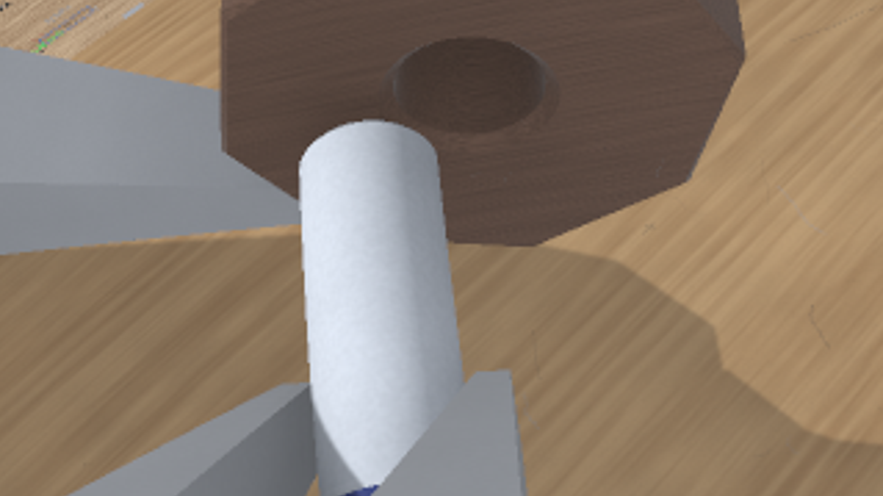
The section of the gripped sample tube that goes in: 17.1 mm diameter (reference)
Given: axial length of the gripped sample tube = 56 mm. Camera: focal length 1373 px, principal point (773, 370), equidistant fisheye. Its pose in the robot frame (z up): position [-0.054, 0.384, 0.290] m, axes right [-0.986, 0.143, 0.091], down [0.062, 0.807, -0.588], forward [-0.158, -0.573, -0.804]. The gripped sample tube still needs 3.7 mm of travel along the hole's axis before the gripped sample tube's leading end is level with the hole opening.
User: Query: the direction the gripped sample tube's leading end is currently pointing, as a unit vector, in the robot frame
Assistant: [0.09, -0.99, 0.12]

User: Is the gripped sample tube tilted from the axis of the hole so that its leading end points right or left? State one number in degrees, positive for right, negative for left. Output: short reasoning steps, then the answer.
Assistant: Leading end at (368, 161)
30 mm back along its center line: (386, 372)
If it were straight, that would be at (362, 377)
The difference has a component of 24.1 px right
At about 8.85 px/mm, that's 24.1 / 8.85 = 2.7 mm
Its tail end leans asin(2.7 / 30) = 5° that way, so its leading end points left
=> -5

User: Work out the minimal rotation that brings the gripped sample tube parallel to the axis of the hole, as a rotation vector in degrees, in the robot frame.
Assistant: [-1, -1, -5]

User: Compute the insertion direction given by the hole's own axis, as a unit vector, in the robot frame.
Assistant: [0.00, -0.99, 0.14]

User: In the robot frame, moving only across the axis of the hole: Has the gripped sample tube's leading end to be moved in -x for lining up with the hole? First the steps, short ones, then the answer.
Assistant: Move right ≈ 12.3 mm, along [-0.99, -0.02, -0.11]
Move away from the camera ≈ -7.9 mm, along [0.11, -0.14, -0.98]
x: 12.3 × -0.99 + -7.9 × 0.11 = -13.0 mm
=> Yes

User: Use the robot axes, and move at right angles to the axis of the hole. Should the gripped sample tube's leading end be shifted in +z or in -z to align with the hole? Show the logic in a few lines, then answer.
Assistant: Move right ≈ 12.3 mm, along [-0.99, -0.02, -0.11]
Move away from the camera ≈ -7.9 mm, along [0.11, -0.14, -0.98]
z: 12.3 × -0.11 + -7.9 × -0.98 = 6.4 mm
=> +z

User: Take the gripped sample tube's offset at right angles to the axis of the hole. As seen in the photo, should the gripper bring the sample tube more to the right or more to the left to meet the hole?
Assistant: It should bring it more to the right.

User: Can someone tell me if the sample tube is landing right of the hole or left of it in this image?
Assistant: It's landing left of it.

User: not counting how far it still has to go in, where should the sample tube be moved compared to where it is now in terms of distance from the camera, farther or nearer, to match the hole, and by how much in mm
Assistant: nearer, 7.9 mm

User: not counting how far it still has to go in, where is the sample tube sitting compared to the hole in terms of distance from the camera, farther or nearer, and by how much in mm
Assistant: farther, 7.9 mm

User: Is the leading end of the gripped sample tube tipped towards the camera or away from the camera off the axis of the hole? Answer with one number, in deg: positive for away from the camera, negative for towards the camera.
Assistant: 2

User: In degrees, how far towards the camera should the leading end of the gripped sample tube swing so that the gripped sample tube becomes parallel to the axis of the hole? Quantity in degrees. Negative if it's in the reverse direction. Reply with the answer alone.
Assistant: 2
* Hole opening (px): (469, 97)
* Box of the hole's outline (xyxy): [393, 47, 546, 144]
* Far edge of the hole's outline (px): (466, 144)
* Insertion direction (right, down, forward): [-0.13, -0.88, 0.45]
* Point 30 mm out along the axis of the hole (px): (472, 312)
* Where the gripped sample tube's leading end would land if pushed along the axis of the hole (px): (369, 137)
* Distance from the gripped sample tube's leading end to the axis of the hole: 14.6 mm
